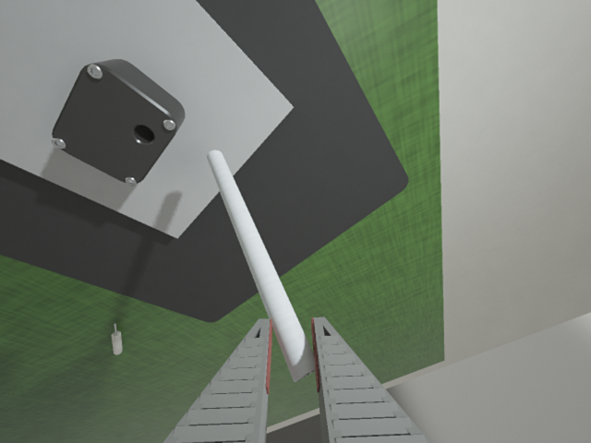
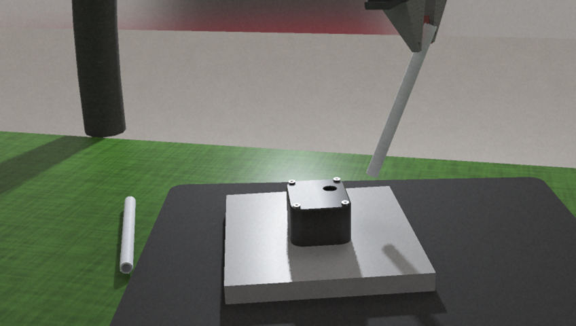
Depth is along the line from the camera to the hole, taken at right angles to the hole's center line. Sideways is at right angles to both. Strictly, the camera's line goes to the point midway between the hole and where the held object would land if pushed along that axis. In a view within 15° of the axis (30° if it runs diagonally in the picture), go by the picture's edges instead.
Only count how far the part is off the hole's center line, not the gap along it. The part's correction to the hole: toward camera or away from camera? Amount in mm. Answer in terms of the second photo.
Toward camera, 23 mm.
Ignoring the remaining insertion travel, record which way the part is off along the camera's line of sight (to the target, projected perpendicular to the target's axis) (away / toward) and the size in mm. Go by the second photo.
Away, 23 mm
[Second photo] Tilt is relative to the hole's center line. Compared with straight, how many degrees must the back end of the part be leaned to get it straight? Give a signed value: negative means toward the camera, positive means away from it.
-4°
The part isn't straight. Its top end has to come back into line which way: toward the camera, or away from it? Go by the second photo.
toward
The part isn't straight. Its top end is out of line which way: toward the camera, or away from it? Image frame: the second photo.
away
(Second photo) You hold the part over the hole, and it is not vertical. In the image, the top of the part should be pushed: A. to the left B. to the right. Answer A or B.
A
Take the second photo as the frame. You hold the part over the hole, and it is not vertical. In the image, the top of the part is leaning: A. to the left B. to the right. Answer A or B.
B
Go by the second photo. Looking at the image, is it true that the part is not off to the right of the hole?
No
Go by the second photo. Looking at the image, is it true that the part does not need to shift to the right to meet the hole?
Yes
